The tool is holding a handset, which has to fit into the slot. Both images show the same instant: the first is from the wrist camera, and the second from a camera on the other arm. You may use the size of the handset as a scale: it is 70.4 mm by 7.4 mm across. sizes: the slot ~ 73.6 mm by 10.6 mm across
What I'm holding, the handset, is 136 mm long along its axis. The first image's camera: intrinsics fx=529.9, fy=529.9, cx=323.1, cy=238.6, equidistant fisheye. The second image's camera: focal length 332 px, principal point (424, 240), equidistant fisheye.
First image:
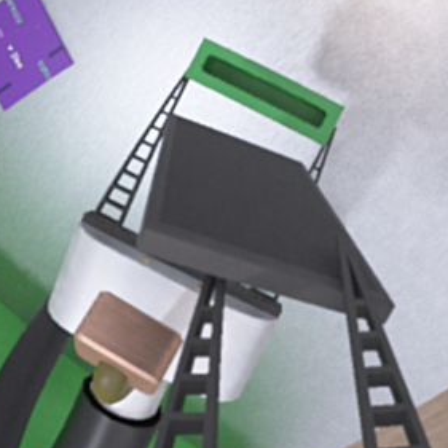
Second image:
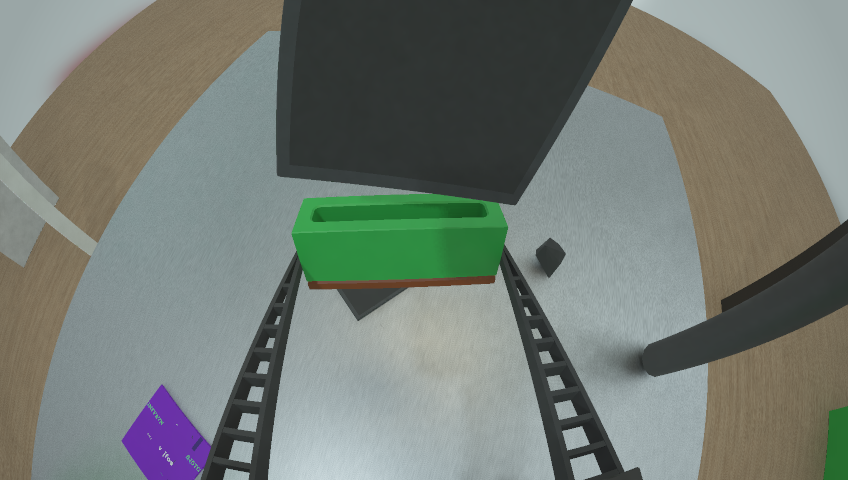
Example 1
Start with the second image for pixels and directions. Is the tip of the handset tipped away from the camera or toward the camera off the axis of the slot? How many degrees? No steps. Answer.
Away, 8°

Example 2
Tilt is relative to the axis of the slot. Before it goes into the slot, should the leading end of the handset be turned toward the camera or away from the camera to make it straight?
toward

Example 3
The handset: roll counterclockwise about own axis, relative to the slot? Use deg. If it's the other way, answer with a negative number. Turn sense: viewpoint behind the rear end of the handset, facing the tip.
4

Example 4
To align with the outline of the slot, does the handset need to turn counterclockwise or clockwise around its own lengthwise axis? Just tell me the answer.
Clockwise

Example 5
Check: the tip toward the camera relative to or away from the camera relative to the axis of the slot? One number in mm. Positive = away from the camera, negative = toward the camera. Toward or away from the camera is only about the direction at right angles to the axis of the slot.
-31.3

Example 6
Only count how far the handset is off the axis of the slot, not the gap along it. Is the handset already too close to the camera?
Yes

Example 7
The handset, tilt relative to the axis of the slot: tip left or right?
Left

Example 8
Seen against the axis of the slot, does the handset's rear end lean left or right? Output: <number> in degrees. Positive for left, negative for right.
-14

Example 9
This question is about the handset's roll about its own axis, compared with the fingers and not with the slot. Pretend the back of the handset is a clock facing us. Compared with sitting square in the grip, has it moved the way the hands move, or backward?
It has moved the way the hands move, 26°.
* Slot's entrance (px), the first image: (264, 90)
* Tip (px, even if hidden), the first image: (235, 143)
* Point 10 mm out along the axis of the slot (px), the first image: (263, 88)
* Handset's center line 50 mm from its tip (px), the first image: (244, 175)
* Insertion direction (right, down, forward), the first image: [-0.08, -0.20, 0.98]
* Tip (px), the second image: (404, 183)
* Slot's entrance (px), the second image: (399, 210)
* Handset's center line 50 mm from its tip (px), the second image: (462, 7)
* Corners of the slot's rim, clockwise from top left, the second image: (315, 206), (483, 201), (488, 216), (310, 221)
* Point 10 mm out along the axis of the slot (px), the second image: (398, 190)
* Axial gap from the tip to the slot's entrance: 32.8 mm
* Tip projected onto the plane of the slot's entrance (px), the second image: (405, 264)
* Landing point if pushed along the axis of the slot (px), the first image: (241, 142)

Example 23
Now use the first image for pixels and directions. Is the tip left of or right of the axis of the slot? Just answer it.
Left

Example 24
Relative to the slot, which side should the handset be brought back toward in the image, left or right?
Right
